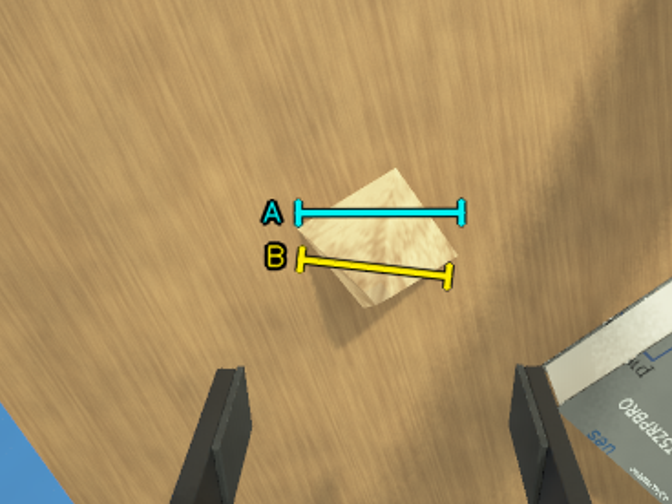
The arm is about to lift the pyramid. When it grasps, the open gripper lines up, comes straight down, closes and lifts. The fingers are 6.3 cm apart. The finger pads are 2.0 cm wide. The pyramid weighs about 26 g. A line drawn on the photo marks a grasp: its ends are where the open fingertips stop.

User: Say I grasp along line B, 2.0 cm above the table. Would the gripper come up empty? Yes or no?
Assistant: Yes
